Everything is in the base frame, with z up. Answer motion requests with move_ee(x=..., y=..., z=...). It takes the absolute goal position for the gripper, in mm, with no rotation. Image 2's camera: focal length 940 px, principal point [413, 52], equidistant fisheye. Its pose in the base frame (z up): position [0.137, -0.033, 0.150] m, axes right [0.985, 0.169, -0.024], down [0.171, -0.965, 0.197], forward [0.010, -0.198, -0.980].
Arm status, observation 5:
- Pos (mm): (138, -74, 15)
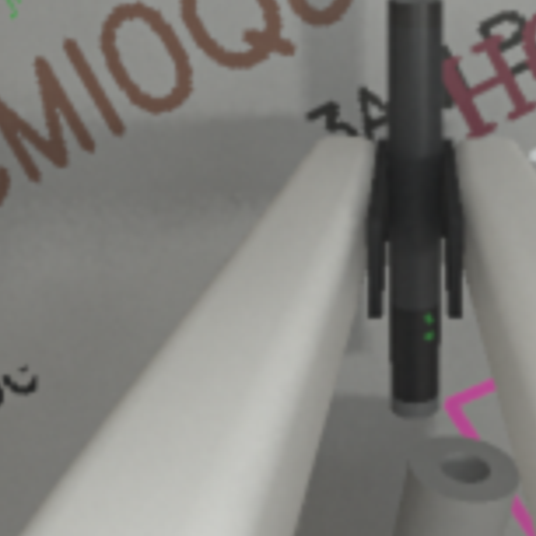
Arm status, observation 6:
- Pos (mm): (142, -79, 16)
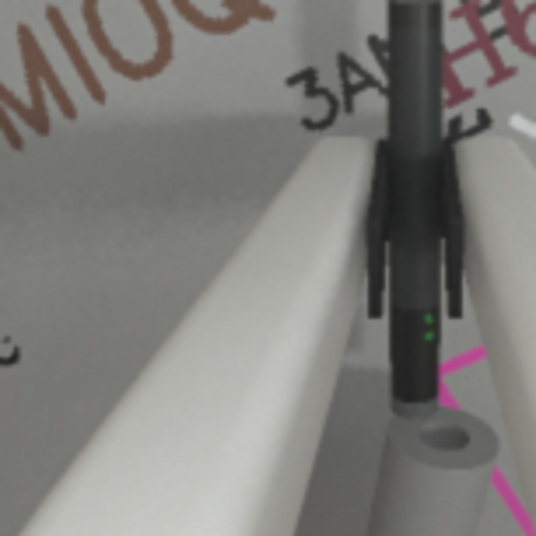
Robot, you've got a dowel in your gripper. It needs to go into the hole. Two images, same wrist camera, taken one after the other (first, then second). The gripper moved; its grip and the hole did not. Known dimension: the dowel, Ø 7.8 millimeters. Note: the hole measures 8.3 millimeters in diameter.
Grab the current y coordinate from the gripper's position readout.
-79 mm
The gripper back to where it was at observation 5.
move_ee(x=138, y=-74, z=15)
